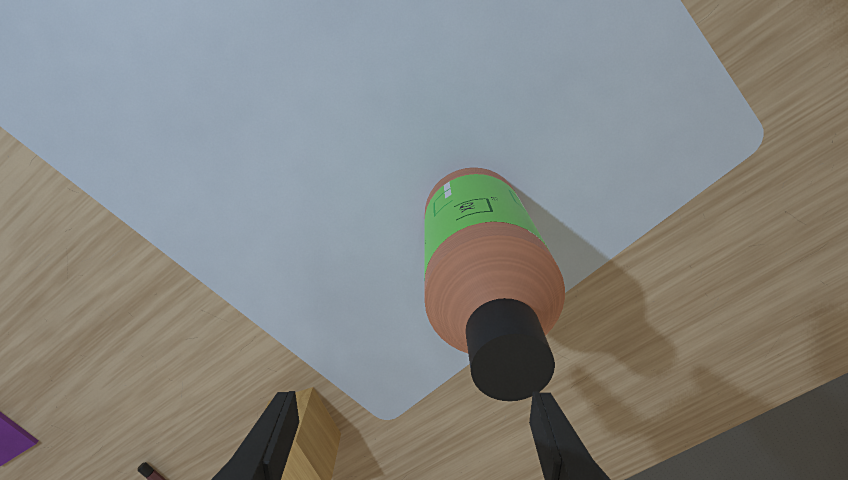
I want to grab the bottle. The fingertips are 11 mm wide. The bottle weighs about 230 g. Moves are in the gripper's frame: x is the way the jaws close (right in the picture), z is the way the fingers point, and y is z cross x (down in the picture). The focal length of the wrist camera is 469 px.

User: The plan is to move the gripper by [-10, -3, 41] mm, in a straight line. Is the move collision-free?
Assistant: No.

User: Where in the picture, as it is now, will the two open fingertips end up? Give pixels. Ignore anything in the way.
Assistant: [298, 315] and [479, 315]

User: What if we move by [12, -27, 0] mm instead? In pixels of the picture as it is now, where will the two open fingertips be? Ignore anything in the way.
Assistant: [336, 321] and [590, 322]

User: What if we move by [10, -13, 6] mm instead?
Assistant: [335, 354] and [568, 354]

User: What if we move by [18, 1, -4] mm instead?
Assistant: [364, 418] and [603, 419]

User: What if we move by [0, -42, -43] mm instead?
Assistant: [196, 397] and [616, 398]
